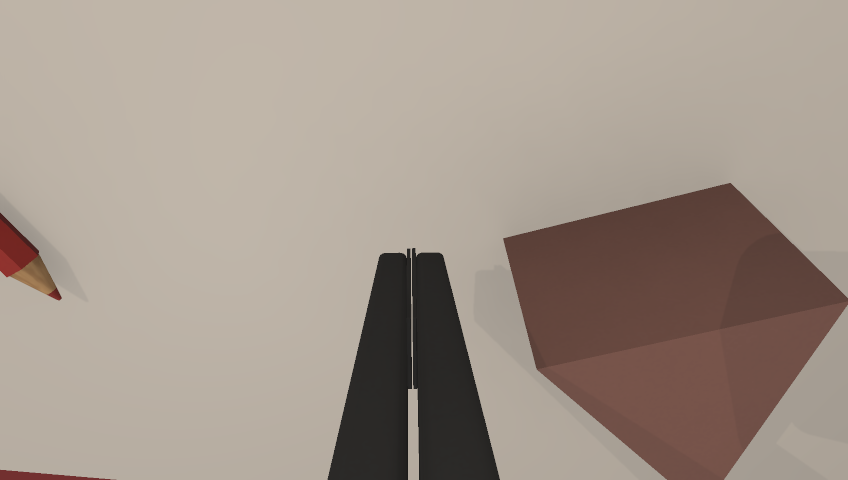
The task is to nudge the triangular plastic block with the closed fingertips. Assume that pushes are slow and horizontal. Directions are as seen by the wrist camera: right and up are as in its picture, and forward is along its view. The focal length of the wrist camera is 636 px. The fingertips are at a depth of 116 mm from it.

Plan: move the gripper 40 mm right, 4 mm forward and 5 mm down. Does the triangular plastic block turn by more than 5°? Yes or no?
Yes
